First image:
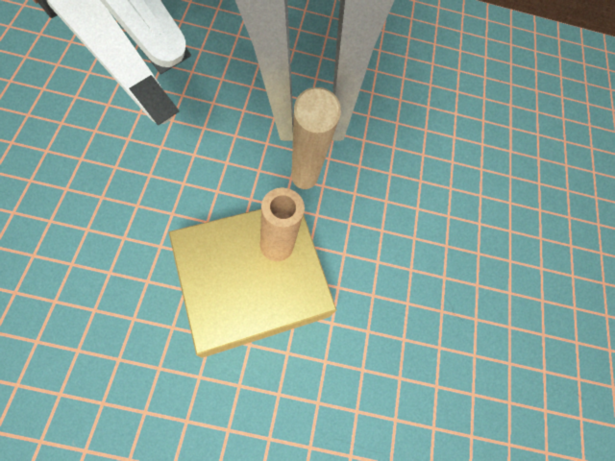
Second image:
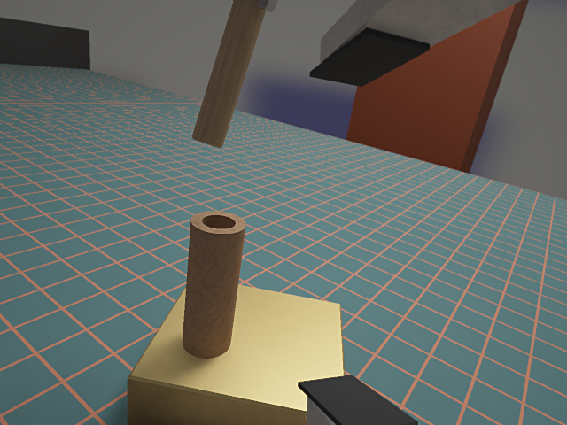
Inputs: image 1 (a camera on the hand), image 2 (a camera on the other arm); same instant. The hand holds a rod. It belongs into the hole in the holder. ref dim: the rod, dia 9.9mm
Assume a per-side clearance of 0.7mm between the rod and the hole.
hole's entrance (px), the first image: (283, 207)
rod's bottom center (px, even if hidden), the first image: (304, 176)
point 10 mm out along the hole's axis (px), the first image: (284, 196)
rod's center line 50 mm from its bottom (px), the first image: (313, 132)
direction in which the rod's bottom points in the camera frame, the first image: [-0.05, 0.08, 1.00]
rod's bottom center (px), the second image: (206, 143)
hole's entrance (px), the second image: (218, 221)
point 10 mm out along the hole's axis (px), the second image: (221, 193)
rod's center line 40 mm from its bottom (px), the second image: (246, 16)
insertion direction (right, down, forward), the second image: [-0.15, 0.92, 0.37]
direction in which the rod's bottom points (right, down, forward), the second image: [-0.33, 0.94, 0.13]
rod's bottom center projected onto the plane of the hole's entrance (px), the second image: (200, 217)
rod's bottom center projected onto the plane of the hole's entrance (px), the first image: (297, 205)
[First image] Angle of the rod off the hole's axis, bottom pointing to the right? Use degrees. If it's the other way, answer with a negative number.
+1.3
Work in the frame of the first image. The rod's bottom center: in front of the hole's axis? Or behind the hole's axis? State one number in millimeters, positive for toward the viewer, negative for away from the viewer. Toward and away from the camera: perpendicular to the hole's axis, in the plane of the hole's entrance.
-2
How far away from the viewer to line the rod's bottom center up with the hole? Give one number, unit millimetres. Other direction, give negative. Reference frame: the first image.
-2
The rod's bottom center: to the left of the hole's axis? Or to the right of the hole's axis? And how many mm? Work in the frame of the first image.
right, 6 mm
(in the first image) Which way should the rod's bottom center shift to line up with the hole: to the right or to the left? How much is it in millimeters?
left, 6 mm
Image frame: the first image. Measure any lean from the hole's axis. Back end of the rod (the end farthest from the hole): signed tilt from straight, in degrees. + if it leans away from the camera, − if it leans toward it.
-17.1°
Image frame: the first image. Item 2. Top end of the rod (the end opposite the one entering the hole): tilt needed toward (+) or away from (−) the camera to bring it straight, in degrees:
-17.1°
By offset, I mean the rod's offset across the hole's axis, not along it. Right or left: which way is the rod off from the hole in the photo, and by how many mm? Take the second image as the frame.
Left, 6 mm
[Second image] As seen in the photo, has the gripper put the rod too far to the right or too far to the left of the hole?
It has put it too far to the left.
